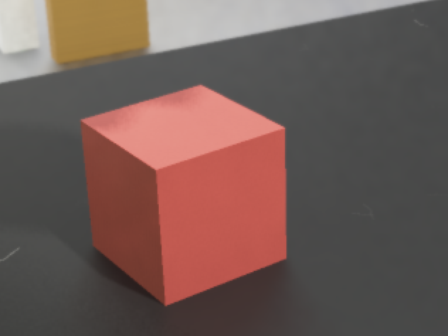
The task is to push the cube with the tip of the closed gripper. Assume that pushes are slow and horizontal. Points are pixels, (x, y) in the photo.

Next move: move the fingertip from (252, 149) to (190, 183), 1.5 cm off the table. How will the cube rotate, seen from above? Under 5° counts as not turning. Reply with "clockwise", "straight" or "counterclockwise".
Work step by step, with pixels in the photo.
In the photo, it goes mostly left.
The center of mass is at (184, 189). Projected to the push's height, it's at (185, 206).
The push's line passes above the center of mass.
Pushing left, above the center of mass, turns it counterclockwise.
Answer: counterclockwise
